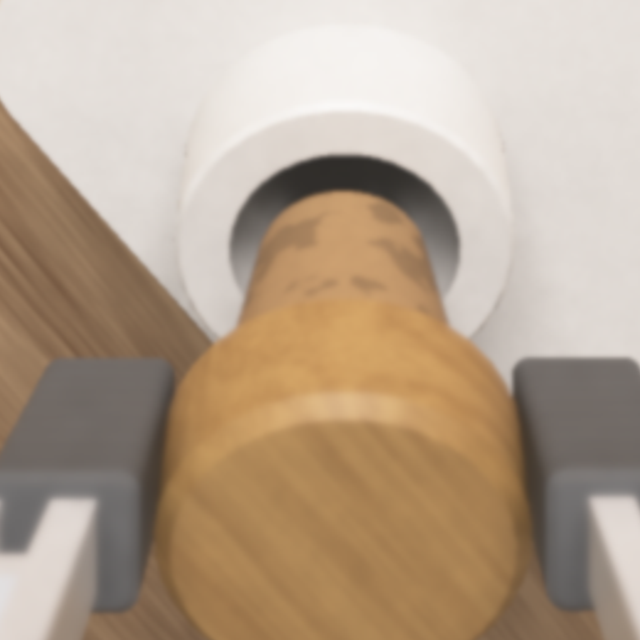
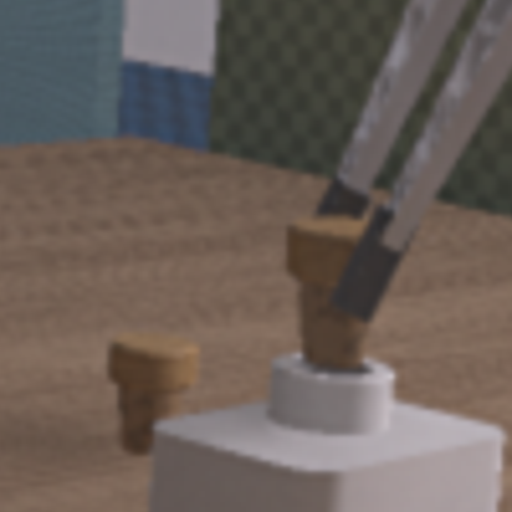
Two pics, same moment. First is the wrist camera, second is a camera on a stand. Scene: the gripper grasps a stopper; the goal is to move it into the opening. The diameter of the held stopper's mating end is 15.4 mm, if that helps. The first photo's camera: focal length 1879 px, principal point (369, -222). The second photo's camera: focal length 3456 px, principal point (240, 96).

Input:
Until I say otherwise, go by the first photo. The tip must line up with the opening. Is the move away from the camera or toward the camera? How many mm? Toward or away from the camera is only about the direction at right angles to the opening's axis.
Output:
0 mm
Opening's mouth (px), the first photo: (344, 251)
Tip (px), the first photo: (342, 263)
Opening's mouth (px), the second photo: (332, 366)
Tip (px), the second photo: (332, 360)
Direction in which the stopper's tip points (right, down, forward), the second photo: [-0.08, 0.99, 0.14]
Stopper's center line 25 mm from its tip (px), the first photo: (343, 532)
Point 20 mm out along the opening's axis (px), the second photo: (340, 266)
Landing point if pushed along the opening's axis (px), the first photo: (342, 253)
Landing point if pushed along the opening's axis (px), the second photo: (331, 366)
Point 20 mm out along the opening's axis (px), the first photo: (344, 453)
